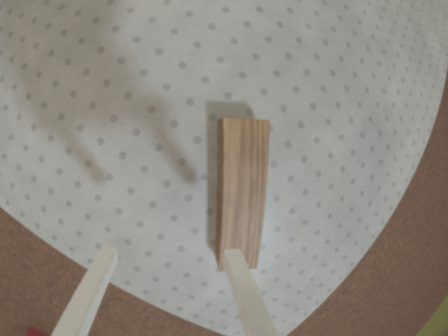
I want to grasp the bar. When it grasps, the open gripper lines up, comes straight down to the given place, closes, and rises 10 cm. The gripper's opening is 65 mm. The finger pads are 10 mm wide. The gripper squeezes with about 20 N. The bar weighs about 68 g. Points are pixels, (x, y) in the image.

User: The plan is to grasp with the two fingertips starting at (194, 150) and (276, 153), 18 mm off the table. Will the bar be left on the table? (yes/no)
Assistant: no
